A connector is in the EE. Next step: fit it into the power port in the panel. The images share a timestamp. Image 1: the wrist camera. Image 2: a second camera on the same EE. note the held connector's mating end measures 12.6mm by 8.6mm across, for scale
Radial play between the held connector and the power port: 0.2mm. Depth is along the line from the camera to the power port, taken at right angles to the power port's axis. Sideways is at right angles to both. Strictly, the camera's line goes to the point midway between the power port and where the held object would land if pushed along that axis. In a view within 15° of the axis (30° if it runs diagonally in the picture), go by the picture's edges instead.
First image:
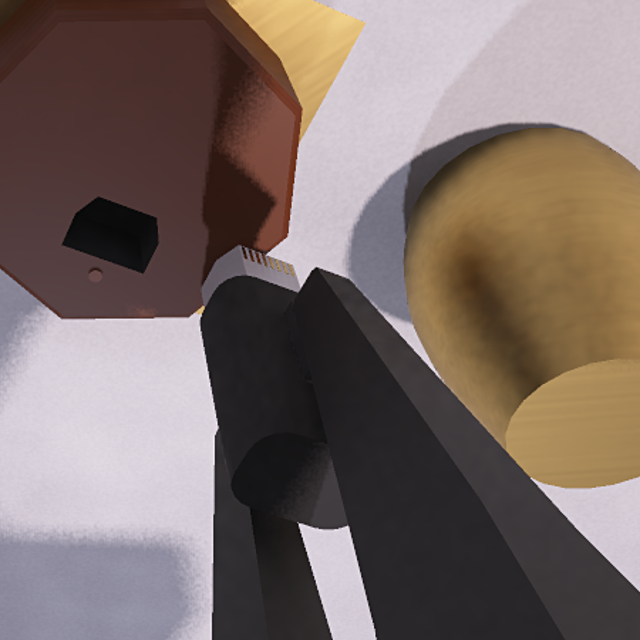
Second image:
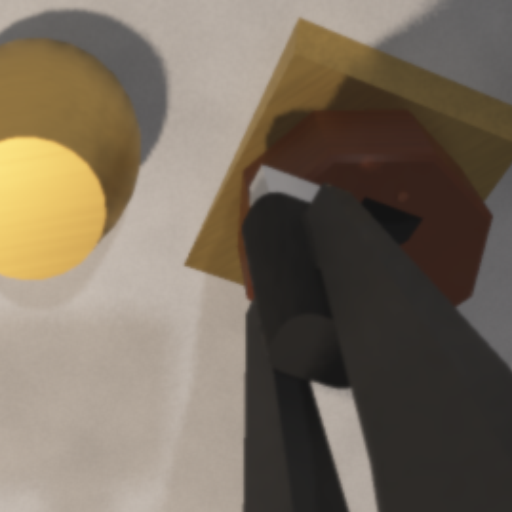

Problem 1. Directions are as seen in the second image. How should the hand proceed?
Shift the connector 15.5 mm to the right and 15.0 mm away from the viewer. Then slide it straight in.

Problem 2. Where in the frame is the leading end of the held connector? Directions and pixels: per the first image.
(252, 278)

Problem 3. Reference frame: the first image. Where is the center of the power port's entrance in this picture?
(115, 233)

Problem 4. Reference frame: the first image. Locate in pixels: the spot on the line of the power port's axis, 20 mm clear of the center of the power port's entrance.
(120, 307)

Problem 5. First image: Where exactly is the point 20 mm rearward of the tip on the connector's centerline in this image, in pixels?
(272, 353)

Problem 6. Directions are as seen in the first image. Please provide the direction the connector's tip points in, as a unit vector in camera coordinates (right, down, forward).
[0.01, -0.58, 0.82]

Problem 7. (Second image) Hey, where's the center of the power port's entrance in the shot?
(382, 226)

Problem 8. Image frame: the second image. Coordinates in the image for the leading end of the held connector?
(281, 193)

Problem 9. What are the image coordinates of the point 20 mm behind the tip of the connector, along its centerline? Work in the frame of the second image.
(297, 252)

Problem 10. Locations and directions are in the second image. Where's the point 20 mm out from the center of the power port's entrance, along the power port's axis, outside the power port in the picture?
(408, 285)

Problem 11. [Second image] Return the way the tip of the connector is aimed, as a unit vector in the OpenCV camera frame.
[0.01, -0.58, 0.82]

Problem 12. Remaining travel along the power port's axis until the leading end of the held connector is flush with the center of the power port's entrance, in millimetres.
0.2 mm

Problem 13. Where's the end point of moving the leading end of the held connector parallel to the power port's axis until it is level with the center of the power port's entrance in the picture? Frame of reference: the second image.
(281, 193)

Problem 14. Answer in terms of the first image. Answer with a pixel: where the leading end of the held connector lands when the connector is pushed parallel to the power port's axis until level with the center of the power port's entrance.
(251, 277)

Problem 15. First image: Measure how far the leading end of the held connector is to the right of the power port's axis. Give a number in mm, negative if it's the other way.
+18.3

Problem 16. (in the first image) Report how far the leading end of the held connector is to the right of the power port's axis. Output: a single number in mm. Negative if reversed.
+18.3
